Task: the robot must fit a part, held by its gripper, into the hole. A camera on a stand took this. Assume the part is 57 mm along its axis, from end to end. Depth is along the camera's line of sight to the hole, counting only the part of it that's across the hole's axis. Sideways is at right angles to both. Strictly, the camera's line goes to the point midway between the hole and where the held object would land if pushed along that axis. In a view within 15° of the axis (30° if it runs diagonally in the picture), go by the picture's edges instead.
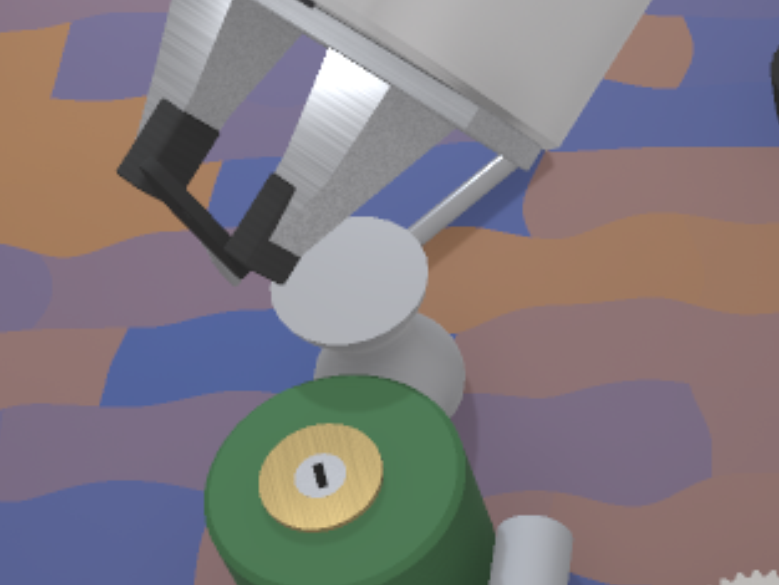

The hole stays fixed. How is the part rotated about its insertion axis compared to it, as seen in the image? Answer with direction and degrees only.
counterclockwise 27 degrees
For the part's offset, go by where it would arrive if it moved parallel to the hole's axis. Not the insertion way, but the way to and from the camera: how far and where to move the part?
6.2 mm closer to the camera
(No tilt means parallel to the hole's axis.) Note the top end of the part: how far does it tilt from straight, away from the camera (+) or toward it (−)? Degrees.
-22°
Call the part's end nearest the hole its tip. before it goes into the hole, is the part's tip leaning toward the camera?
no
